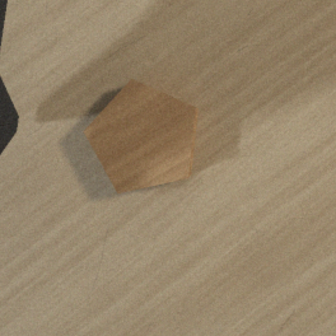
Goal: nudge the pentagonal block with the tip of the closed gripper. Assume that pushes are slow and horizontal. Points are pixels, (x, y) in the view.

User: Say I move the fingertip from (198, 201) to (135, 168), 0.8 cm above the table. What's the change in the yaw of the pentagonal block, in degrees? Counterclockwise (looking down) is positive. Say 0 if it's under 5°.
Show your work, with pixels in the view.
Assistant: In the view, it goes mostly left.
The center of mass is at (146, 137).
The push's line passes below the center of mass.
Pushing left, below the center of mass, turns it clockwise.
Answer: -18
